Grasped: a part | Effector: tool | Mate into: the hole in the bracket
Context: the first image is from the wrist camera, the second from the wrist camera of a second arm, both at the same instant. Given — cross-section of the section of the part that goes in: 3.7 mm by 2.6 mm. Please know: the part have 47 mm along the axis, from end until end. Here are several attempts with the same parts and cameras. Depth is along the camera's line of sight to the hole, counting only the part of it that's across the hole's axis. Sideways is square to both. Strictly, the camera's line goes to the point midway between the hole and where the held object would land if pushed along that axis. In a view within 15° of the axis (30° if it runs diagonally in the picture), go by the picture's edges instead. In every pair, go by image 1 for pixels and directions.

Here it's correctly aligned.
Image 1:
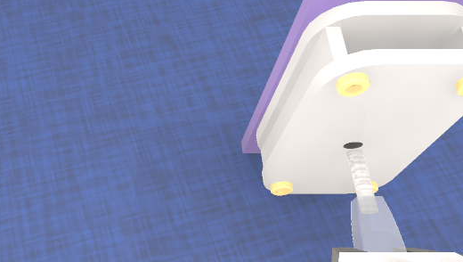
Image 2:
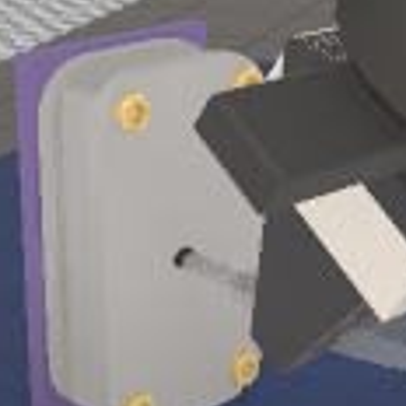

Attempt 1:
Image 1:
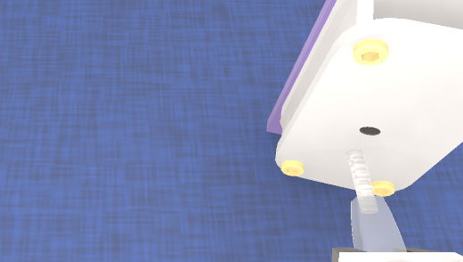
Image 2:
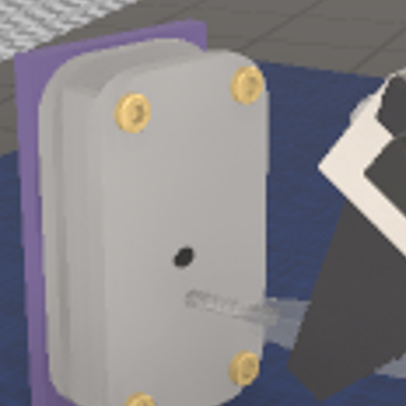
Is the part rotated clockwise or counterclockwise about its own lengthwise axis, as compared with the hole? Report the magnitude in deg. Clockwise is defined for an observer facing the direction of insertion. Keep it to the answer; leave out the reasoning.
0°
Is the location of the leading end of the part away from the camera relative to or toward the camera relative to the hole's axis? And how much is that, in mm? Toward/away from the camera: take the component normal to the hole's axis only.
Away, 5.0 mm
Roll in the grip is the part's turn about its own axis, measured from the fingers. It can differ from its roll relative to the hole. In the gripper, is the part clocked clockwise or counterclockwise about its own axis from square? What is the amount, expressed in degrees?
0°
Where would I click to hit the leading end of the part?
[354, 151]
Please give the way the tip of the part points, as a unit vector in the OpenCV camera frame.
[0.00, -0.87, 0.49]

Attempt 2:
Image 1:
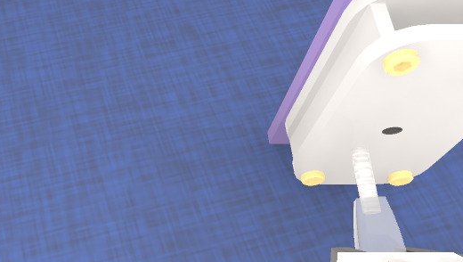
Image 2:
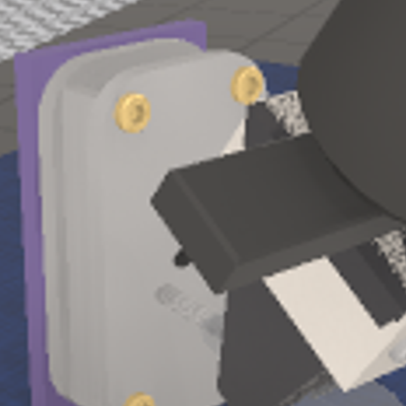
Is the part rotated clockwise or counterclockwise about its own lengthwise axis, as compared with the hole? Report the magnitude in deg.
Counterclockwise, 12°
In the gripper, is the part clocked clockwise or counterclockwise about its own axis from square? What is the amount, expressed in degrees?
Counterclockwise, 12°
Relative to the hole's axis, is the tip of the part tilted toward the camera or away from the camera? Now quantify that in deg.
Toward, 6°
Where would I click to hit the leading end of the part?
[358, 148]
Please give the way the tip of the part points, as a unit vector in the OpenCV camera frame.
[-0.01, -0.92, 0.39]

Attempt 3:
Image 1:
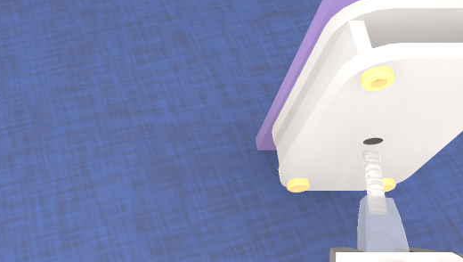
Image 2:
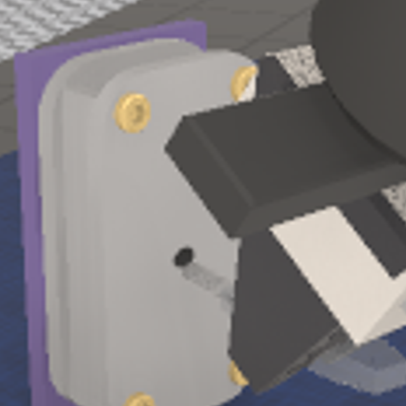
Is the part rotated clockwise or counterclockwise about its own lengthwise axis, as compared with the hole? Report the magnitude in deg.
0°
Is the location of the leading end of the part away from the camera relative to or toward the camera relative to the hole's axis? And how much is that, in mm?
Away, 1.1 mm
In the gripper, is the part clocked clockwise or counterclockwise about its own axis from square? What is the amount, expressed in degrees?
0°
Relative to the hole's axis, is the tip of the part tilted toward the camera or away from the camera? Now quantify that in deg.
Away, 4°
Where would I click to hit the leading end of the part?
[370, 152]
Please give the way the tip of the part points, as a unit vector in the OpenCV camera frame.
[0.13, -0.86, 0.49]

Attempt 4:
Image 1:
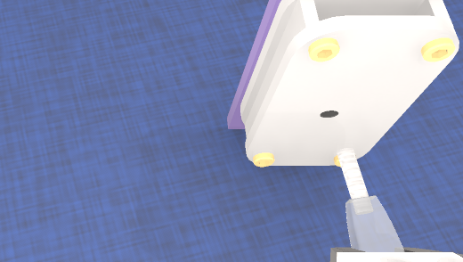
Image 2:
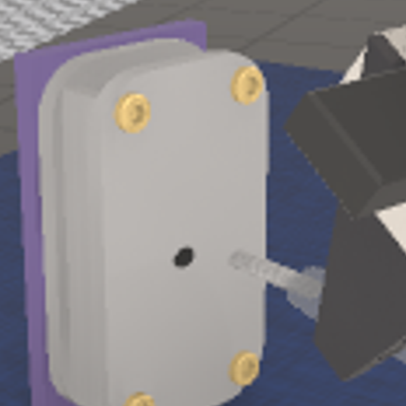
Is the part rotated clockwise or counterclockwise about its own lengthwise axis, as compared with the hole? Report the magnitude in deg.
Counterclockwise, 7°
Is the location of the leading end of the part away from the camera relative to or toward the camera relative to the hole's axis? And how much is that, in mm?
Toward, 3.0 mm
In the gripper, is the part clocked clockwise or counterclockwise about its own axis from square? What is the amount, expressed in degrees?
Counterclockwise, 6°
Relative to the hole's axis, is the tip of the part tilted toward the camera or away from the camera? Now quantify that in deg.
Toward, 7°
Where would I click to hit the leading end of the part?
[344, 150]
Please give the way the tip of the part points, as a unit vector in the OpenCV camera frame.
[-0.11, -0.90, 0.42]

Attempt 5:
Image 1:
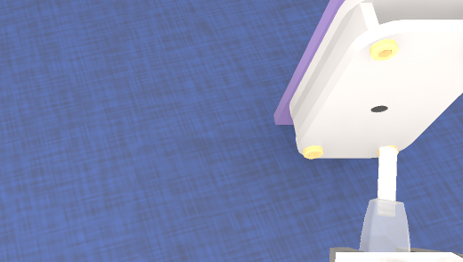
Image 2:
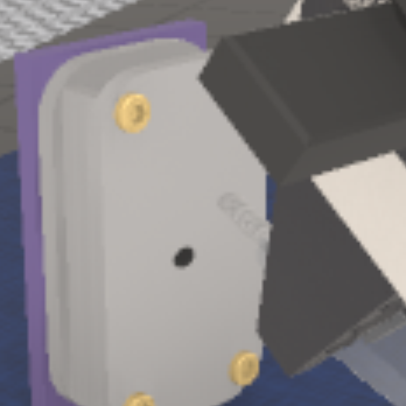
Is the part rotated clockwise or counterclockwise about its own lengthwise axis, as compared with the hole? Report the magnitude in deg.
0°
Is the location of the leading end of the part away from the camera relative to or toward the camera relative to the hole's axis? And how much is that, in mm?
Toward, 21.3 mm
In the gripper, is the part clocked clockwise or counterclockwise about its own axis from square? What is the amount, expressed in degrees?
Counterclockwise, 1°
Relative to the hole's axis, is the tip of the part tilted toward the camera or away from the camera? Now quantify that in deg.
Toward, 8°
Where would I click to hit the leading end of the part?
[388, 148]
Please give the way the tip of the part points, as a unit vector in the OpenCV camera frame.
[0.16, -0.96, 0.25]
